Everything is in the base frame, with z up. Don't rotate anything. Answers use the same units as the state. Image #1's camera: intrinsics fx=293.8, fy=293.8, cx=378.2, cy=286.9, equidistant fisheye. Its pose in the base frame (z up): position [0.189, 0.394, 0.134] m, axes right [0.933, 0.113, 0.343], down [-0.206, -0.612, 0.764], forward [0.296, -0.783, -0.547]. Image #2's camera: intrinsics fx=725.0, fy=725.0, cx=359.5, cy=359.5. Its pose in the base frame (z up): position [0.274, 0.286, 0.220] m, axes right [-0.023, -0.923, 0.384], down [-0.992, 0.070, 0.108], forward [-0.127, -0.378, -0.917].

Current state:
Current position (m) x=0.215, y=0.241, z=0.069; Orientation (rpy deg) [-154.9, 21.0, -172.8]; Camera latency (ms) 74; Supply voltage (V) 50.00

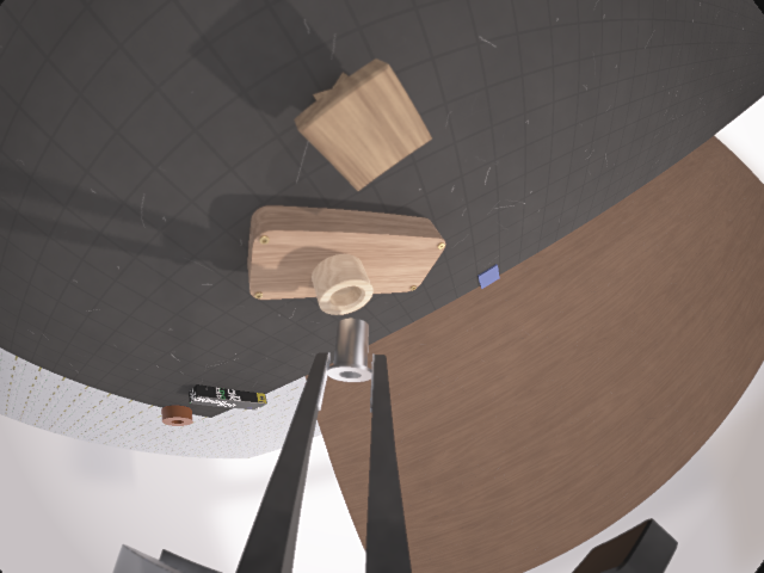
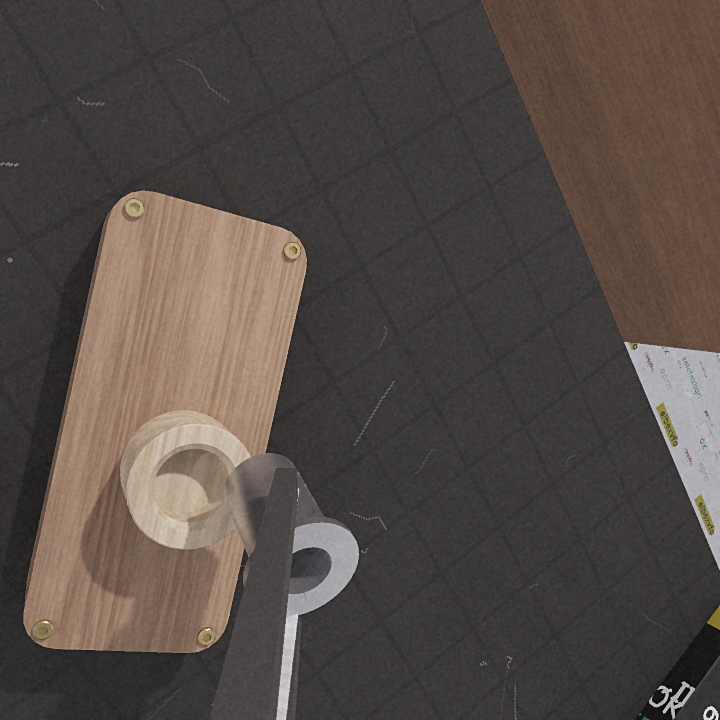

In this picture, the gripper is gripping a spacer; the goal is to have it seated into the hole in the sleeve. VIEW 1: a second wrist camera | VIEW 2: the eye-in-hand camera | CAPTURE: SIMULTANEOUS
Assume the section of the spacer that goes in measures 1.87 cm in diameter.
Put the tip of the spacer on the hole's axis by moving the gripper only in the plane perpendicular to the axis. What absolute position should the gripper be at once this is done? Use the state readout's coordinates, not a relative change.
x=0.214, y=0.256, z=0.069

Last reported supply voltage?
50.00 V

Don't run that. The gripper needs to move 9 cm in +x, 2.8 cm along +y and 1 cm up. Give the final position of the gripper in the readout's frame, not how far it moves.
x=0.305, y=0.269, z=0.079
